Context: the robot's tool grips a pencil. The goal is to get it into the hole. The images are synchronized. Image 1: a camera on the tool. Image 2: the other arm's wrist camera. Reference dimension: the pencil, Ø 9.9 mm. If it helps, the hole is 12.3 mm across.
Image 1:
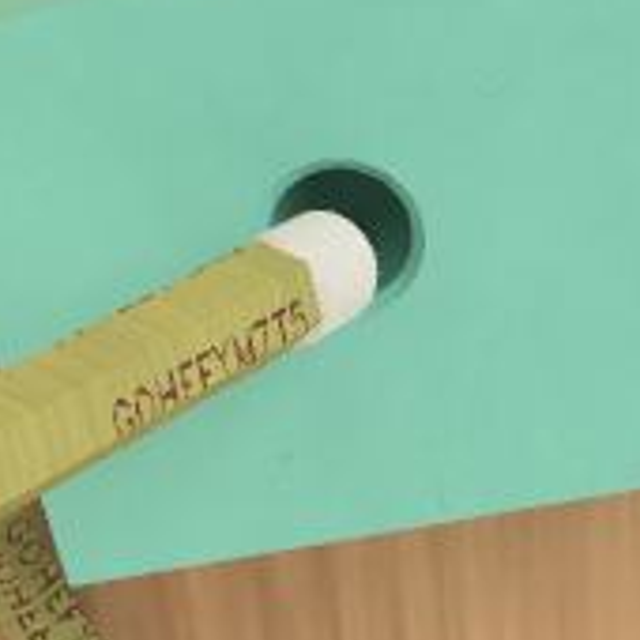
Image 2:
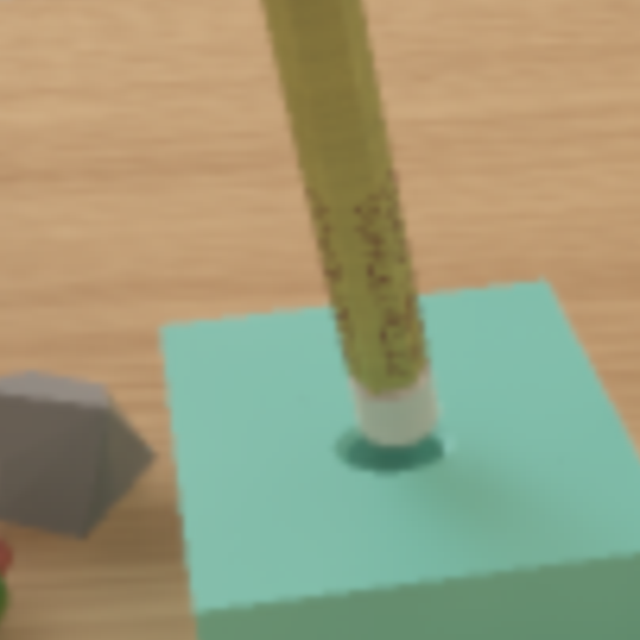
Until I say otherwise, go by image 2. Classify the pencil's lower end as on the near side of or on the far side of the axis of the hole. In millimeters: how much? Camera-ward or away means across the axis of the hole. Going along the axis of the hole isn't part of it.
Near side, 0.3 mm
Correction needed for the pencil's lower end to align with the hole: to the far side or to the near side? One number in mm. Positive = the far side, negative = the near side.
0.3
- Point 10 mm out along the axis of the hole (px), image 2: (387, 370)
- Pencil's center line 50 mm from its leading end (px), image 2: (333, 104)
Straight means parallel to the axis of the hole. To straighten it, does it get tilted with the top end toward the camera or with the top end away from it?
Top away
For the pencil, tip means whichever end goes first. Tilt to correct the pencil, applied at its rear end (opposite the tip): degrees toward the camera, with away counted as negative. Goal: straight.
-21°
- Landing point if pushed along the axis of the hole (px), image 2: (401, 444)
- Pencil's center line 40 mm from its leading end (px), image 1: (63, 411)
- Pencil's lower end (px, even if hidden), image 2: (399, 420)
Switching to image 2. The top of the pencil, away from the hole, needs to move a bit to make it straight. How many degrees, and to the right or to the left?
5° to the right
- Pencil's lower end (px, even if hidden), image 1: (329, 264)
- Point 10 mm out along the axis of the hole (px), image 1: (321, 280)
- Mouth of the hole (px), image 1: (337, 240)
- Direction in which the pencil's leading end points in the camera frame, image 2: [0.13, 0.66, 0.74]
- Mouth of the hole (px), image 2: (393, 444)
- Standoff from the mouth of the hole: 3.3 mm
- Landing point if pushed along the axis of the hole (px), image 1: (335, 251)
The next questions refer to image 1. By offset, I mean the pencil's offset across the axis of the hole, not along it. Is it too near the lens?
No
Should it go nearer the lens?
Yes
